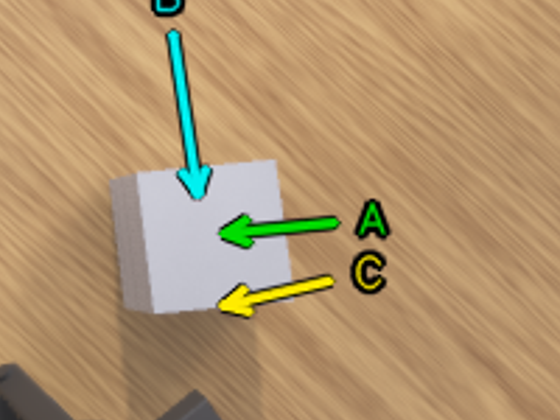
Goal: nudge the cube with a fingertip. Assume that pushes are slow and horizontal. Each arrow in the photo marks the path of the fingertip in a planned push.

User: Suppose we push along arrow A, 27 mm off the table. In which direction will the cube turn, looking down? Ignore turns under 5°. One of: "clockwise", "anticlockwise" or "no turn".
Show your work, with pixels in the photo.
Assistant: The push goes from (334, 222) to (224, 233).
In the photo, it goes mostly left.
The center of mass is at (196, 236). Projected to the push's height, it's at (204, 236).
The push's line passes through the center of mass.
Pushing left, through the center of mass, slides it with almost no turn.
Answer: no turn
